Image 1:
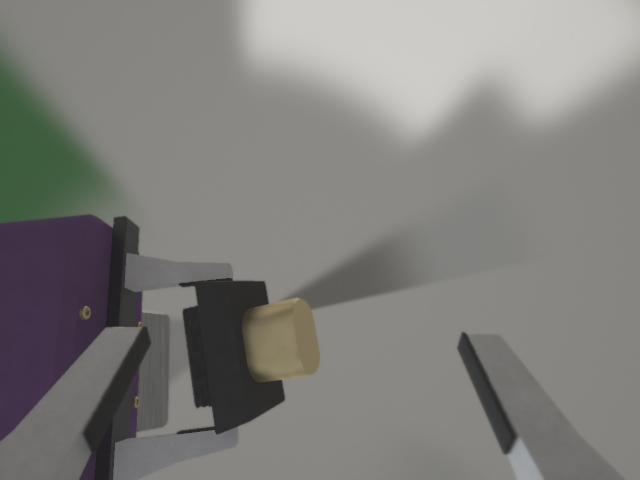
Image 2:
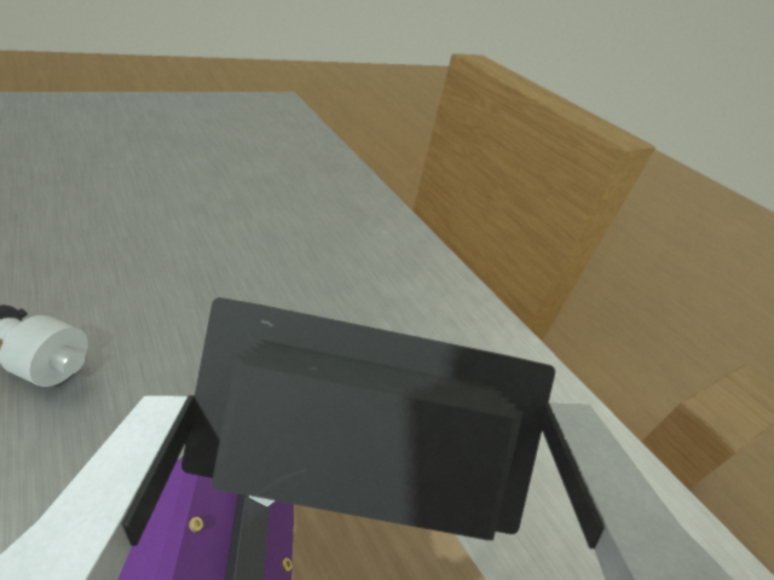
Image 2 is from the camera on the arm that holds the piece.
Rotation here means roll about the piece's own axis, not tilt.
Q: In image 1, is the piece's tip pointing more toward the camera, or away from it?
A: Toward
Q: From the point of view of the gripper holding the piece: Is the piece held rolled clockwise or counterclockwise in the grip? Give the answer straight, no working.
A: Clockwise
